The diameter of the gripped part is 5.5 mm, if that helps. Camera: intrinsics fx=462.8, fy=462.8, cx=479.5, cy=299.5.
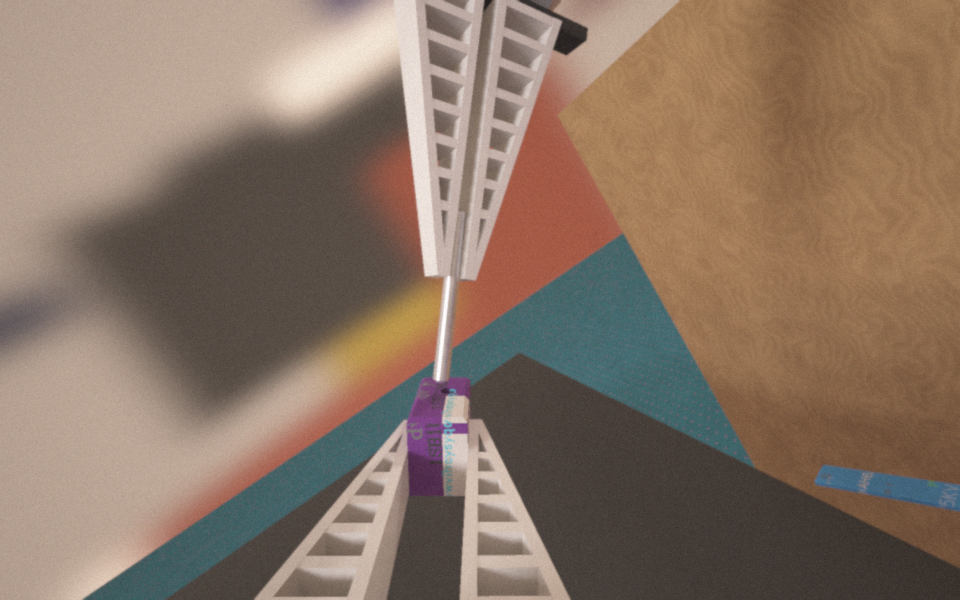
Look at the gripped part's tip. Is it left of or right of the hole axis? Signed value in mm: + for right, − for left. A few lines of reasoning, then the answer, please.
Tip at [440, 382], hole at [448, 390]
Gap along the axis ≈ 4.0 mm
Pushed straight in, it lands at [441, 393]
Its miss has a component of 7.7 px left
Scale that way ≈ 2.86 px/mm
Offset = 7.7 / 2.86 = 2.7 mm
So: -2.7
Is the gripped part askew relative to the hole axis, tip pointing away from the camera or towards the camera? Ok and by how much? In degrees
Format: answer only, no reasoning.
towards, 13°
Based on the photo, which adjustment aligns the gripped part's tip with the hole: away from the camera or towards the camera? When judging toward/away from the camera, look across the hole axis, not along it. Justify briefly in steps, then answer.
Tip at [440, 382], hole at [448, 390]
Gap along the axis ≈ 4.0 mm
Pushed straight in, it lands at [441, 393]
Its miss has a component of 2.2 px towards the camera
Scale that way ≈ 1.08 px/mm
Offset = 2.2 / 1.08 = 2.0 mm
So: away
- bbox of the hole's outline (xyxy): [440, 387, 456, 393]
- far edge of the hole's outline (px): [448, 387]
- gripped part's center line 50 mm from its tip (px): [455, 239]
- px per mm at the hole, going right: 2.8
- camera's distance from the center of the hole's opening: 16.7 cm
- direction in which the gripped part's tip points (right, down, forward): [-0.10, 0.99, -0.05]
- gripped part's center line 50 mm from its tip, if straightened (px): [437, 236]
